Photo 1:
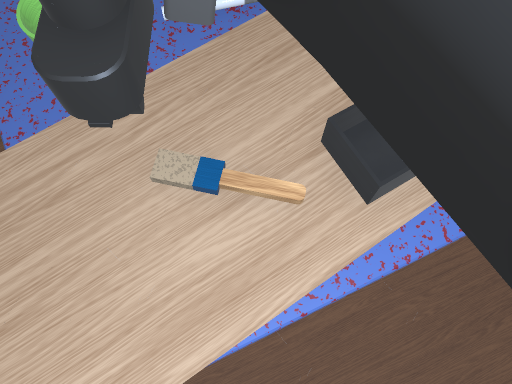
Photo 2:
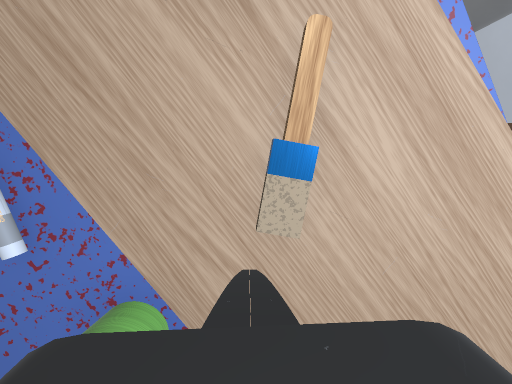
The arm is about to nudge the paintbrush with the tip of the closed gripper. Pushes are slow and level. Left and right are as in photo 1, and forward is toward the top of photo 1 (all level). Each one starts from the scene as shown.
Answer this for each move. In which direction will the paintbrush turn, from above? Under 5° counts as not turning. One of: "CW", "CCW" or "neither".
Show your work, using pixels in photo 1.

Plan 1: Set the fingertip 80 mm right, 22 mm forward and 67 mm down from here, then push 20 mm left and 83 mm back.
Center of mass: (220, 178)
Path: (228, 127) to (206, 199)
Looking along the push, its line passes 7 mm right of the center of mass.
Pushing on the right turns it counterclockwise.
Answer: CCW

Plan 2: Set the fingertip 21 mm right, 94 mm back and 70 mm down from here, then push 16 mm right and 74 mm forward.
Center of mass: (220, 178)
Path: (165, 231) to (186, 163)
Looking along the push, its line passes 39 mm left of the center of mass.
Pushing on the left turns it clockwise.
Answer: CW

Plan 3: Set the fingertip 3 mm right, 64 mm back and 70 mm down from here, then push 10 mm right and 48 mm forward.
Center of mass: (220, 178)
Path: (150, 202) to (164, 160)
Looking along the push, its line passes 63 mm left of the center of mass.
Pushing on the left turns it clockwise.
Answer: CW

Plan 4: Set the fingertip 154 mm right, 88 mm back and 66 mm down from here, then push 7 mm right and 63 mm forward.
Center of mass: (220, 178)
Path: (300, 224) to (305, 166)
Looking along the push, its line passes 86 mm right of the center of mass.
Pushing on the right turns it counterclockwise.
Answer: CCW

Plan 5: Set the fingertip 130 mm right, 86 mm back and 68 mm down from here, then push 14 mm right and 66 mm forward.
Center of mass: (220, 178)
Path: (276, 222) to (289, 163)
Looking along the push, its line passes 66 mm right of the center of mass.
Pushing on the right turns it counterclockwise.
Answer: CCW

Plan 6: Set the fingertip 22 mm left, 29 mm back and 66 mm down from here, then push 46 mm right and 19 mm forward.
Center of mass: (220, 178)
Path: (128, 169) to (174, 153)
Looking along the push, its line passes 43 mm left of the center of mass.
Pushing on the left turns it clockwise.
Answer: CW
